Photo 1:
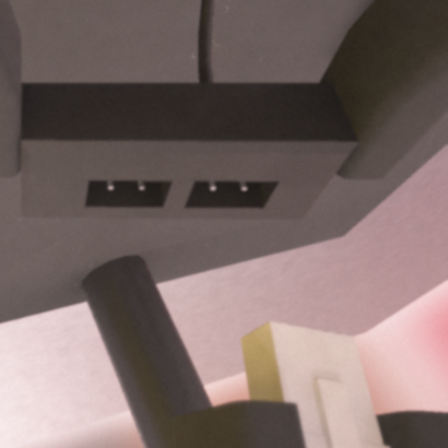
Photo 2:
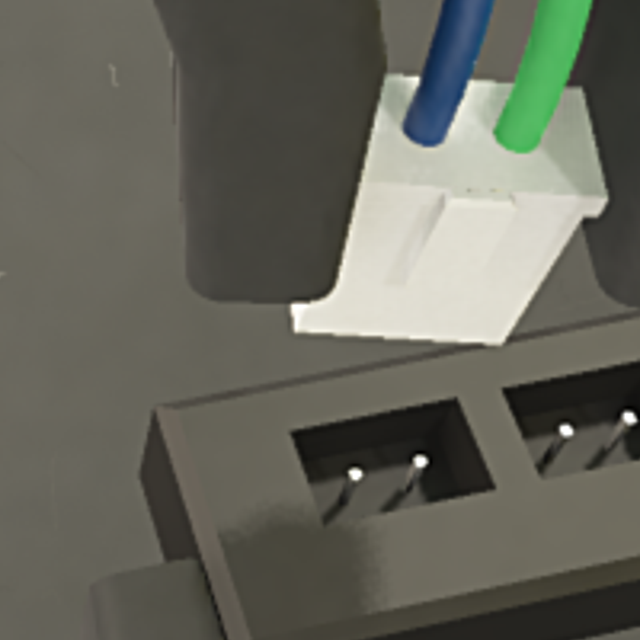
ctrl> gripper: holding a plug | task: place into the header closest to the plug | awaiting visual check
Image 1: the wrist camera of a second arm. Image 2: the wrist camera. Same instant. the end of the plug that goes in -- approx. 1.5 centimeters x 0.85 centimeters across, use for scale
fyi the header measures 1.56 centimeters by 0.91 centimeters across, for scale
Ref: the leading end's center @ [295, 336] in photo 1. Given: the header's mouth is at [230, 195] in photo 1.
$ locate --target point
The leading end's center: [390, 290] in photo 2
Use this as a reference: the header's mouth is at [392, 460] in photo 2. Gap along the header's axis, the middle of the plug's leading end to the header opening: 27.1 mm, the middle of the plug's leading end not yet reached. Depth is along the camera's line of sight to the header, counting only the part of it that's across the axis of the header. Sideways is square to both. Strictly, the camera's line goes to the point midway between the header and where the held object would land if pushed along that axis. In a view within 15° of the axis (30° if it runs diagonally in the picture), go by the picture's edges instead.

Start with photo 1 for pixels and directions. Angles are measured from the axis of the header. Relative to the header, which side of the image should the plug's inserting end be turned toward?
Left

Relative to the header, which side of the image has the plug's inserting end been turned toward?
Right

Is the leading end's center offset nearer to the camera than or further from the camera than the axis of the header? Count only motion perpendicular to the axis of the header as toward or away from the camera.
Further

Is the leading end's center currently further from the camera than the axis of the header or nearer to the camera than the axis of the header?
Further

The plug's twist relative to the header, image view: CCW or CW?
CW

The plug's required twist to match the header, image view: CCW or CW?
CCW
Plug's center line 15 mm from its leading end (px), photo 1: [315, 433]
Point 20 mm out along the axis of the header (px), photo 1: [254, 291]
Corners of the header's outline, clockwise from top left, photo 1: [194, 180], [279, 181], [263, 208], [183, 207]
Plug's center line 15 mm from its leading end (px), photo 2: [453, 166]
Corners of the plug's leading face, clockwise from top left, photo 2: [284, 236], [483, 249], [500, 346], [294, 333]
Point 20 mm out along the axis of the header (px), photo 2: [448, 346]
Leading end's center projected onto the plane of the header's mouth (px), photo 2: [322, 453]
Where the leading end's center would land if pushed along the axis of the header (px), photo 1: [256, 200]
